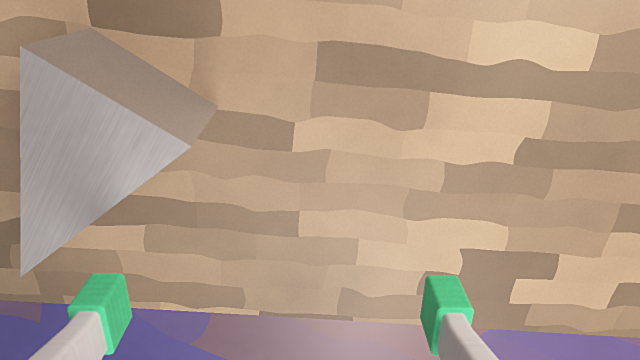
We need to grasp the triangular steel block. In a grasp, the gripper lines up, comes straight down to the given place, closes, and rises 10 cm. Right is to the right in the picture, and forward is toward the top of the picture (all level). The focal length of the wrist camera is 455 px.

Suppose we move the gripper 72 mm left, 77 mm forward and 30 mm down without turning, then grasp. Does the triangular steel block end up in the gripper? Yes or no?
No
